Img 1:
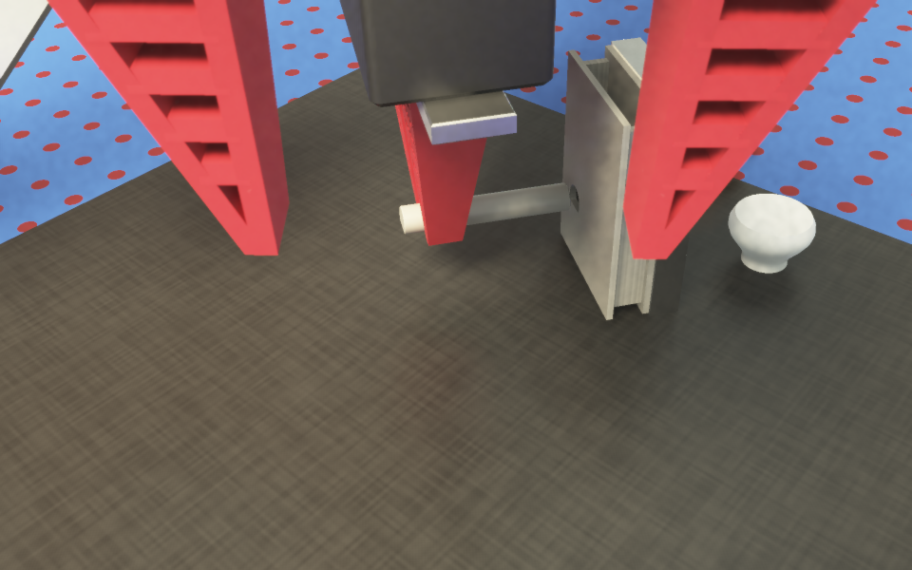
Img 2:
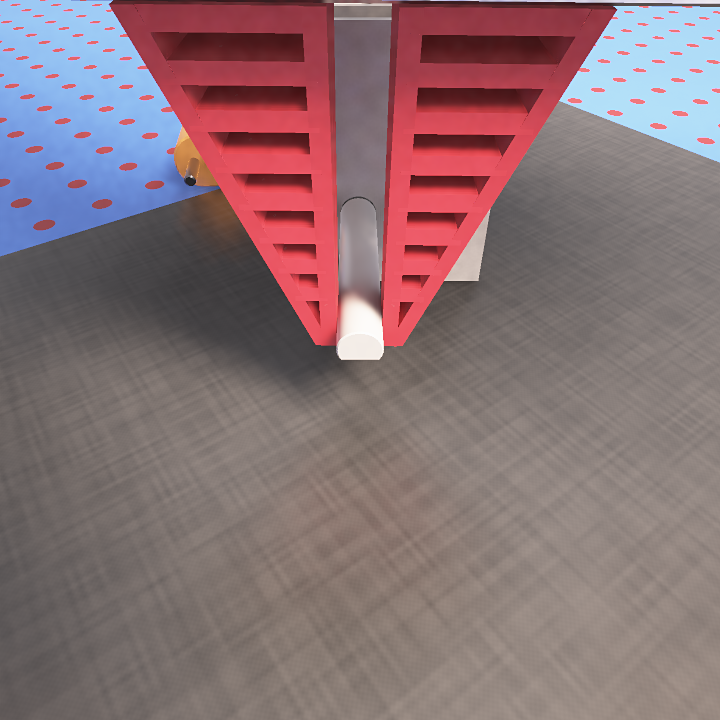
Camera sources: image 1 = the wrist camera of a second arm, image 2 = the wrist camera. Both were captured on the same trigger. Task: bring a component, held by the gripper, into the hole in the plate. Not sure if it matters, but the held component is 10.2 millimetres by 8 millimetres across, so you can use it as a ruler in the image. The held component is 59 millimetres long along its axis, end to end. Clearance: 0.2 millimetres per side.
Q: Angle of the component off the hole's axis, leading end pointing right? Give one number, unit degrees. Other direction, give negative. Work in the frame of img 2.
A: -1

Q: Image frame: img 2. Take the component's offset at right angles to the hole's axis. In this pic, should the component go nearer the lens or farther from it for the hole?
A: Farther

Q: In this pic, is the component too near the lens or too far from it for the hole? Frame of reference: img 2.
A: Too near

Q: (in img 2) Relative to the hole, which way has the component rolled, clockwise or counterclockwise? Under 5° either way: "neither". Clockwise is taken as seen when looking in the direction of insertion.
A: neither

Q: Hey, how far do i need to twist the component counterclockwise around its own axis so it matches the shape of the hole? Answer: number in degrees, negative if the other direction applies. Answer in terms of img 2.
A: 1

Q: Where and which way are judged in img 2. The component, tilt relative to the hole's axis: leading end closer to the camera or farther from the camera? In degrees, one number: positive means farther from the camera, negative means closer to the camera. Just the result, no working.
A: 1
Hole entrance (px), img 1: [574, 199]
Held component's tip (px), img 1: [566, 196]
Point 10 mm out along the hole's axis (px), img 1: [547, 203]
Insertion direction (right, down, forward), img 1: [0.98, -0.16, 0.14]
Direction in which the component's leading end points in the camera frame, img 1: [0.97, -0.15, 0.16]
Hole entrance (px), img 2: [358, 212]
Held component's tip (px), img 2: [358, 213]
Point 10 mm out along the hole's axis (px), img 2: [358, 231]
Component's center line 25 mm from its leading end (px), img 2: [358, 262]
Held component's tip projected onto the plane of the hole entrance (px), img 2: [358, 208]
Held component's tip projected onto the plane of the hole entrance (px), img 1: [574, 195]
